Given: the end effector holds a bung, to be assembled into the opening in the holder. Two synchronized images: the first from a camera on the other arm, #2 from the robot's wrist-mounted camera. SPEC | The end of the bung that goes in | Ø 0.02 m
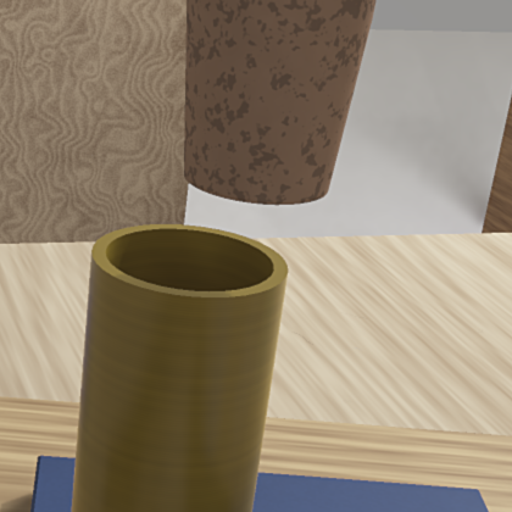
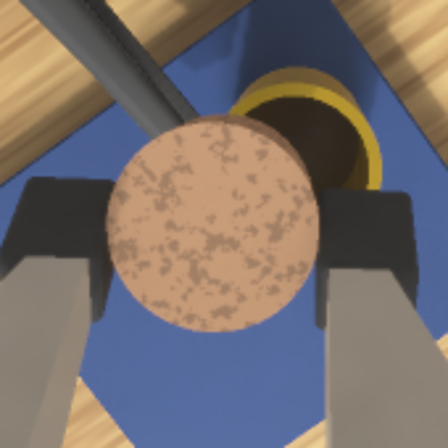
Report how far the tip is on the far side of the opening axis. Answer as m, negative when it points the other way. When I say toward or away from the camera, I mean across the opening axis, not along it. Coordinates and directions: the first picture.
-0.0039
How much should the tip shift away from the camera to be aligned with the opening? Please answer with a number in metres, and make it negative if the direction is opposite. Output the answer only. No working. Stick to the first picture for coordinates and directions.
0.0039
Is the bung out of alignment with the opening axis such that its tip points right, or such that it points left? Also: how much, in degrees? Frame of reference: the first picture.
0 degrees
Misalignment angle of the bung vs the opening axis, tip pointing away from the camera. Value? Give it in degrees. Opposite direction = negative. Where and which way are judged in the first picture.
0
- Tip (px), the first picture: [255, 180]
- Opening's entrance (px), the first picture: [189, 258]
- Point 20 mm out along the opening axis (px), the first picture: [208, 96]
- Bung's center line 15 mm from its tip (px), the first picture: [273, 49]
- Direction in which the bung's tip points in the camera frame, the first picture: [-0.07, 0.90, 0.44]
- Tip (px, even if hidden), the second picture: [233, 181]
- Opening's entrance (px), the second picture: [294, 171]
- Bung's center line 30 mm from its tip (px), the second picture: [219, 215]
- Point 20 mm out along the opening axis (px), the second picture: [293, 190]
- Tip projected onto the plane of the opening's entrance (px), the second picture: [238, 170]
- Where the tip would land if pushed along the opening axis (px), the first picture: [243, 276]
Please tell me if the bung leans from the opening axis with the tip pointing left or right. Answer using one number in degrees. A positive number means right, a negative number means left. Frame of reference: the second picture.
0
